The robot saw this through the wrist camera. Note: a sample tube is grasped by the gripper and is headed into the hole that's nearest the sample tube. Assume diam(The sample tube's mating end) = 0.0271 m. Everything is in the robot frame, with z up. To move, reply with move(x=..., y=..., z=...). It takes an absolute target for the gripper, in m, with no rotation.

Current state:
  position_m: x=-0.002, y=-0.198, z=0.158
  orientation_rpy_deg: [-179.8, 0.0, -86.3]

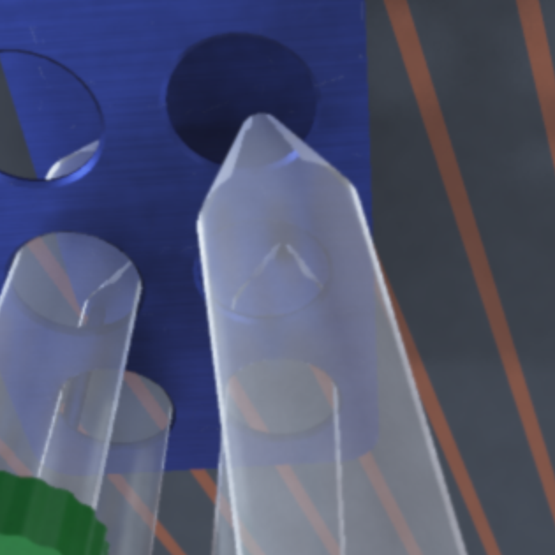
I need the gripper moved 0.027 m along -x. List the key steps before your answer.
Now at x=-0.002, y=-0.198, z=0.158
Move by x=-0.027, y=0.000, z=0.000
x: -0.002 - 0.027 = -0.029
y: -0.198 + 0.000 = -0.198
z: 0.158 + 0.000 = 0.158
So: move(x=-0.029, y=-0.198, z=0.158)
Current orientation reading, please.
[-179.8, 0.0, -86.3]
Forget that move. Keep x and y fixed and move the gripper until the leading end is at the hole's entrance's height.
move(x=-0.002, y=-0.198, z=0.156)
